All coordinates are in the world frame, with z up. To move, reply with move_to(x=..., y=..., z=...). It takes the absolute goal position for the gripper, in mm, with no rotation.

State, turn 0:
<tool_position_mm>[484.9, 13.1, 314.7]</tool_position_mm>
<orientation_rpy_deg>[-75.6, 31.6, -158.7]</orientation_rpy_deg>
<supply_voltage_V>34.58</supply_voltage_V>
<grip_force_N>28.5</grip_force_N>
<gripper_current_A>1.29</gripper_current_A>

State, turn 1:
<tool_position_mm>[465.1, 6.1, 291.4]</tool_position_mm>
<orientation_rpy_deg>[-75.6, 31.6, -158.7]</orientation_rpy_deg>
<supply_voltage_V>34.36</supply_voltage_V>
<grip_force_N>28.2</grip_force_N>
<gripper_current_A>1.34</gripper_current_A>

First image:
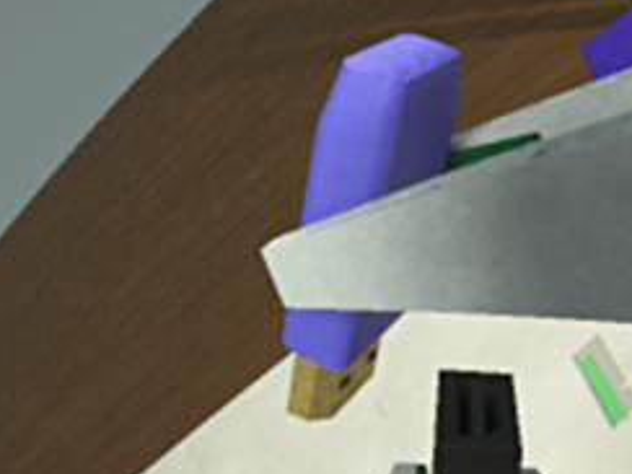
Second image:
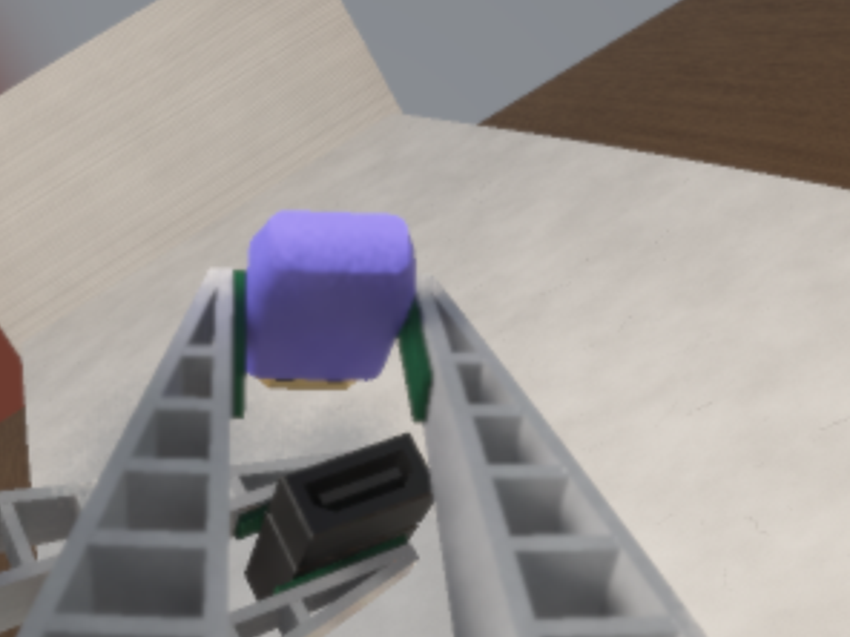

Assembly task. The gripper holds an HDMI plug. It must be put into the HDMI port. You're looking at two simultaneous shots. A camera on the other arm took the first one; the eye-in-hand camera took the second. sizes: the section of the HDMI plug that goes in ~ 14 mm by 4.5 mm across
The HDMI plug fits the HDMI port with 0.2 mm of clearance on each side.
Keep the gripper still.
move_to(x=465.1, y=6.1, z=291.4)
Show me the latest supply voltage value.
34.36 V
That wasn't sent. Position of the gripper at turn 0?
[484.9, 13.1, 314.7]
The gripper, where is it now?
[465.1, 6.1, 291.4]
